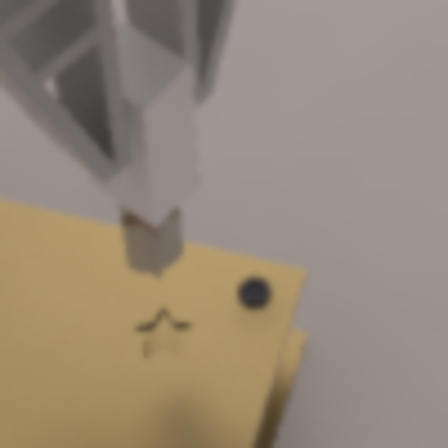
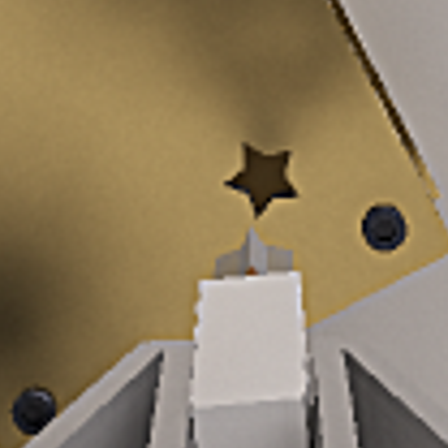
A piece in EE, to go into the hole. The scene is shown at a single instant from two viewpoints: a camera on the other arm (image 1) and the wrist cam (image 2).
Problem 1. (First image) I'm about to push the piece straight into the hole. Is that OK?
Not yet. Twist the piece 22° counterclockwise, as seen from its rear end. Shift the piece 1 mm to the far side. Then slide it straight in.
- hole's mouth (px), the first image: [163, 334]
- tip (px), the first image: [154, 264]
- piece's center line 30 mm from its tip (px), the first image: [137, 112]
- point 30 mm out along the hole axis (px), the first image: [140, 209]
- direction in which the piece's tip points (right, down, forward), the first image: [-0.02, 0.45, 0.89]
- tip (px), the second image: [254, 257]
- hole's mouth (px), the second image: [263, 178]
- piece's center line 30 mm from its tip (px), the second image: [254, 413]
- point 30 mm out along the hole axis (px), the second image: [254, 286]
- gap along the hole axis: 20 mm
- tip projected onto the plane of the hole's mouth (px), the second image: [260, 190]
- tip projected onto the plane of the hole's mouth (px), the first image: [168, 341]

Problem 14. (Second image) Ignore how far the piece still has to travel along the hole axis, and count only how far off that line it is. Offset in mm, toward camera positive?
-1 mm
